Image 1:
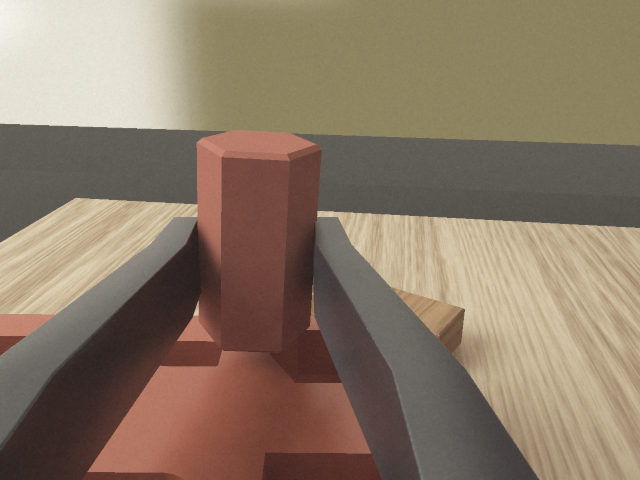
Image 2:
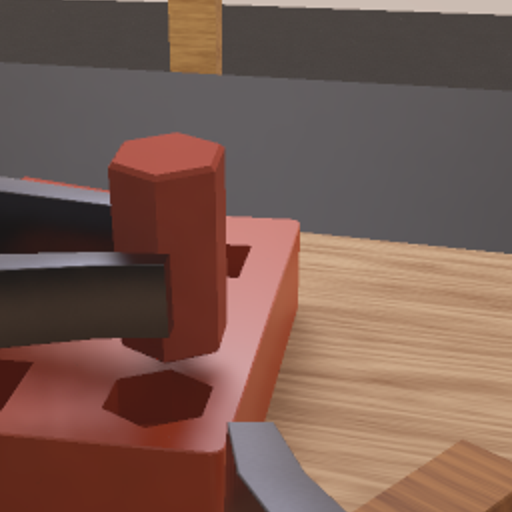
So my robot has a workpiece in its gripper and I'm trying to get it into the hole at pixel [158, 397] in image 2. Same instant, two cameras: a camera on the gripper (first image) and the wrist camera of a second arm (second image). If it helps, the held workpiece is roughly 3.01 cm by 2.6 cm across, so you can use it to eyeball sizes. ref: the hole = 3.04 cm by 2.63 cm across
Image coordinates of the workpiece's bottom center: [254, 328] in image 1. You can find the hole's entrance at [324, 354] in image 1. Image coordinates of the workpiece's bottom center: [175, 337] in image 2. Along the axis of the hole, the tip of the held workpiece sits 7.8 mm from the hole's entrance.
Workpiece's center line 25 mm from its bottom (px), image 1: [256, 242]
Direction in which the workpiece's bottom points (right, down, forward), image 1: [-0.06, 0.93, 0.36]
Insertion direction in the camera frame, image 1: [-0.01, 0.93, 0.36]
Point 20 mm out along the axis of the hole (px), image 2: [154, 328]
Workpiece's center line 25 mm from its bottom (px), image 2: [171, 252]
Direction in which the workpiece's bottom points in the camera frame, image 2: [0.04, 0.80, 0.59]
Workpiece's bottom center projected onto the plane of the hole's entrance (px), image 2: [176, 362]
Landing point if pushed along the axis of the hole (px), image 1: [255, 352]

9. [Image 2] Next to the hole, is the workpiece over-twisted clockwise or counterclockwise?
counterclockwise

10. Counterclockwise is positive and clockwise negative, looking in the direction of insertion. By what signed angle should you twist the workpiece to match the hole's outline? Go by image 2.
-2°

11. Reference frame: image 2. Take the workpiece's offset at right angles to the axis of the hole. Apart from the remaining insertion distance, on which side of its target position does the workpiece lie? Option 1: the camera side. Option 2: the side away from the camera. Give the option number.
2

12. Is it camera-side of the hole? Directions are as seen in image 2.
No.

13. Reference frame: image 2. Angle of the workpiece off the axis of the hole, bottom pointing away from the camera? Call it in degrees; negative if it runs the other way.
3

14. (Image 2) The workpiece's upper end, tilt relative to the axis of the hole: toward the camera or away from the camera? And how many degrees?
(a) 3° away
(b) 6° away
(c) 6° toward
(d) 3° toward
d
